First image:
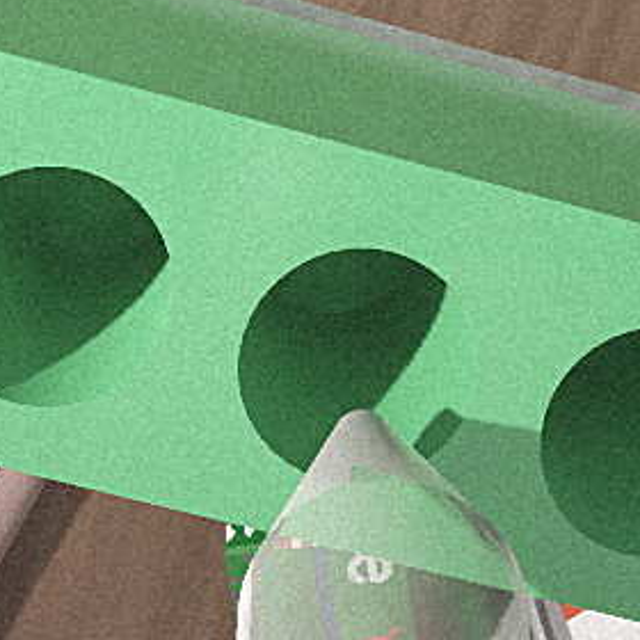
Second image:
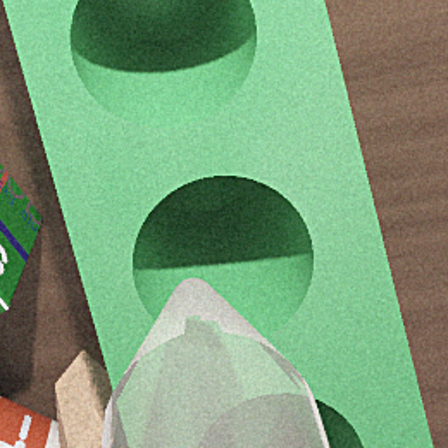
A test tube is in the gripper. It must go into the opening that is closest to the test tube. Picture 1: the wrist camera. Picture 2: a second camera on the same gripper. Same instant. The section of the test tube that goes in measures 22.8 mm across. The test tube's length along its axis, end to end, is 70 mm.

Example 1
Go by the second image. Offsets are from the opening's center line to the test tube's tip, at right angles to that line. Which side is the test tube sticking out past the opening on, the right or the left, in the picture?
left

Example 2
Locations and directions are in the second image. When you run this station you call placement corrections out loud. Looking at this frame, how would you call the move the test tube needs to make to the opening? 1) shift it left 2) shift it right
2

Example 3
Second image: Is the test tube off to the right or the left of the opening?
It's off to the left.

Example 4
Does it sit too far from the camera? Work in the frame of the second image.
Yes.

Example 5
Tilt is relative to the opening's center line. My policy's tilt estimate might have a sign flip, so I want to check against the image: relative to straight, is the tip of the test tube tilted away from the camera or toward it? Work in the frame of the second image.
The tip is tilted away from the camera.

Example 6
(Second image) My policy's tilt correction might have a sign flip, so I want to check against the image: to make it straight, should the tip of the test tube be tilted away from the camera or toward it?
The tip should be tilted toward the camera.

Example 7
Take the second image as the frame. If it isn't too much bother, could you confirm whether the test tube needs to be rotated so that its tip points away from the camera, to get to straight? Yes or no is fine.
No
